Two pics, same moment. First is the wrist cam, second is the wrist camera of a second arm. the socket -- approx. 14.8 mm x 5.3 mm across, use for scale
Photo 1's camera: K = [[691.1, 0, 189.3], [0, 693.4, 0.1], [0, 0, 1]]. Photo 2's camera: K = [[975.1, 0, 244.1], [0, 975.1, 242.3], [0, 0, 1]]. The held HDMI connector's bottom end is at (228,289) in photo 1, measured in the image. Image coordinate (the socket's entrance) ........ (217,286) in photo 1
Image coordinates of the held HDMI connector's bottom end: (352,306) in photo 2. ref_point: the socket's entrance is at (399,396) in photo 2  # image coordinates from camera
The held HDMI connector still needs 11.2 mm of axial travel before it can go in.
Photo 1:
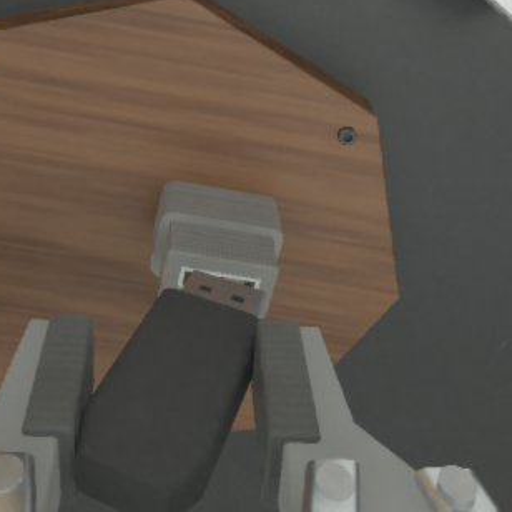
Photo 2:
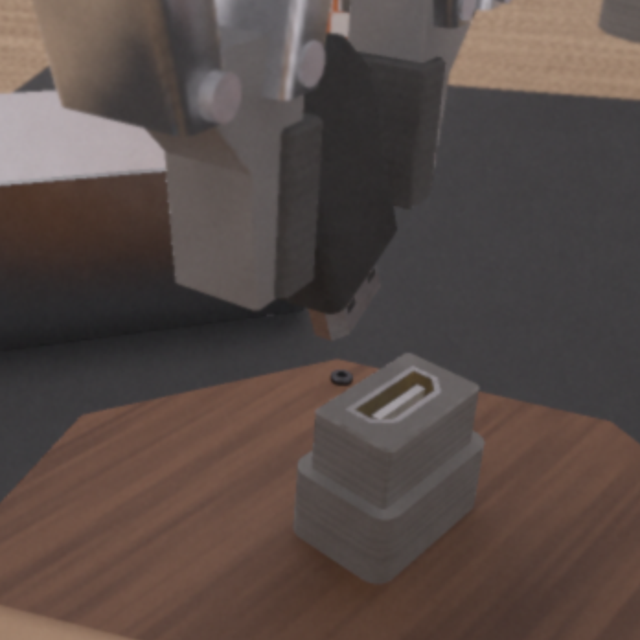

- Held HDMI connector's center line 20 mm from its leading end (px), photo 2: (329,205)
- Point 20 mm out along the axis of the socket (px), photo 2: (414,274)
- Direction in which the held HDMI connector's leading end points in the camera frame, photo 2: [0.22, 0.71, 0.67]
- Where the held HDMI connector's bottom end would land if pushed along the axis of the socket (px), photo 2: (346,371)
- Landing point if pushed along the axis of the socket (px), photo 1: (225,248)
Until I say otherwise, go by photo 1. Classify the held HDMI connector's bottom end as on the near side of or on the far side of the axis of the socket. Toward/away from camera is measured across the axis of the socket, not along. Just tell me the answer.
Near side
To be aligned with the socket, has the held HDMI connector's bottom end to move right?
No
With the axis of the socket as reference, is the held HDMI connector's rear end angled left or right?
Left
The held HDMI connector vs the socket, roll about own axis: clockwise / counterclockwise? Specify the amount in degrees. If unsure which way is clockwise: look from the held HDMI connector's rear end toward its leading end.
Counterclockwise, 9.4°
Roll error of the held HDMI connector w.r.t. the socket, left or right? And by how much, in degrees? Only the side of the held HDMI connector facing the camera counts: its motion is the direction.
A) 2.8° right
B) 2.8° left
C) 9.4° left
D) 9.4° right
C
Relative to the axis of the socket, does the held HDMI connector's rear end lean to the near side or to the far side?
Near side
